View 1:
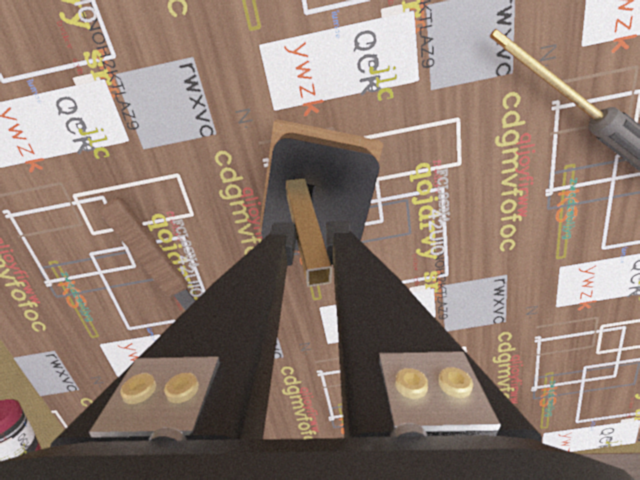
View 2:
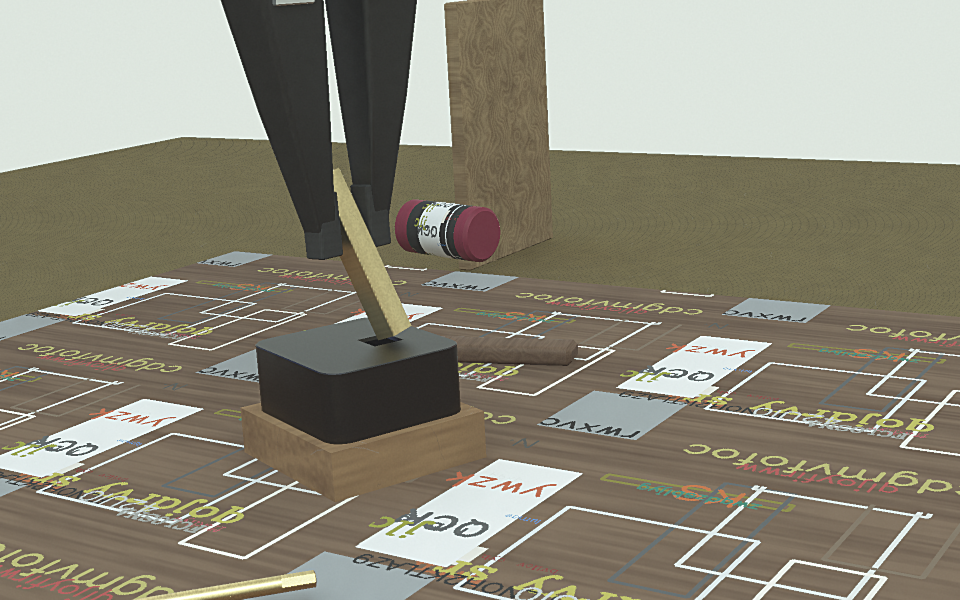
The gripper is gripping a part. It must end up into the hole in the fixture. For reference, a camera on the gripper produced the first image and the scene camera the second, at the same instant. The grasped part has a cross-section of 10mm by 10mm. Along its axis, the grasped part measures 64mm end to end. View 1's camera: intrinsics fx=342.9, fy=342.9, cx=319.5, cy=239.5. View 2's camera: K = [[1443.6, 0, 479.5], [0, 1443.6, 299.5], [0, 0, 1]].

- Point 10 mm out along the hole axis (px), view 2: (378, 313)
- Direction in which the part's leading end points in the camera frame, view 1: [-0.20, -0.66, 0.73]
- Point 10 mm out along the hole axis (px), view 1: (301, 200)
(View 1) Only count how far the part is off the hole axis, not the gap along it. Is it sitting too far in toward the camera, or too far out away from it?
Too far in toward the camera
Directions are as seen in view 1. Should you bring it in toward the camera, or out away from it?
Out away from it
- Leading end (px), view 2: (394, 332)
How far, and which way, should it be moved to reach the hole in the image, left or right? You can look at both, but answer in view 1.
4.3 mm right
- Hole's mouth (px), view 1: (302, 194)
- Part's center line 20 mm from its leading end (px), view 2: (372, 283)
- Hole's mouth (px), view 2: (380, 339)
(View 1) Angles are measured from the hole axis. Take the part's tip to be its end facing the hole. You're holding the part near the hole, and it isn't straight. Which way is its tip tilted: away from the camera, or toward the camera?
toward
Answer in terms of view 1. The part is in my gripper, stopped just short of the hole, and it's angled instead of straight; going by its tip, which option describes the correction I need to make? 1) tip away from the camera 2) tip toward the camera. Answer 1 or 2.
1
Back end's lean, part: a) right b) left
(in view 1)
a
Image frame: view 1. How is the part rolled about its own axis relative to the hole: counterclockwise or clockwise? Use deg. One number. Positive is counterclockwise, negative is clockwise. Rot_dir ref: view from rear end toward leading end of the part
13
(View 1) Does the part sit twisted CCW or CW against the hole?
It sits twisted 13° CCW.
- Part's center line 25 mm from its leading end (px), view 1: (303, 216)
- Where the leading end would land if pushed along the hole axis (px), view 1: (295, 186)
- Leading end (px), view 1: (295, 187)
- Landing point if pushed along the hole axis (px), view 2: (395, 339)
